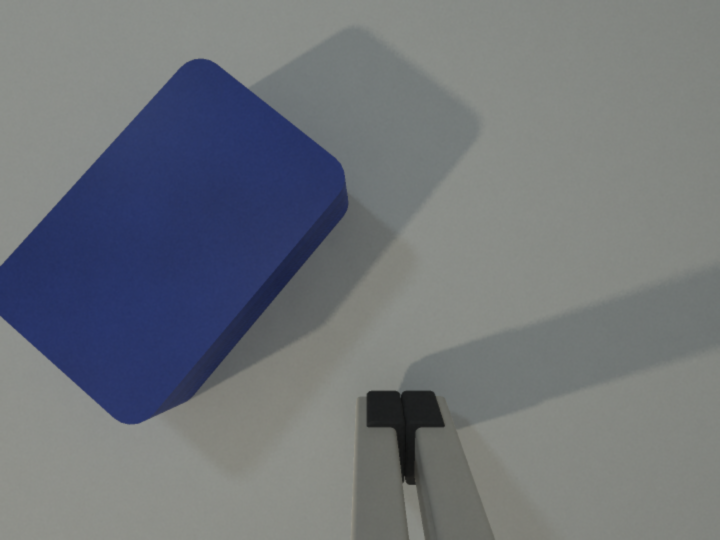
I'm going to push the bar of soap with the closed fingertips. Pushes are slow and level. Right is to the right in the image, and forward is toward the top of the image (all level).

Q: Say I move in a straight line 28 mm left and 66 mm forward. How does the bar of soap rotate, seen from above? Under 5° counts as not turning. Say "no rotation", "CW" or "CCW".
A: CCW
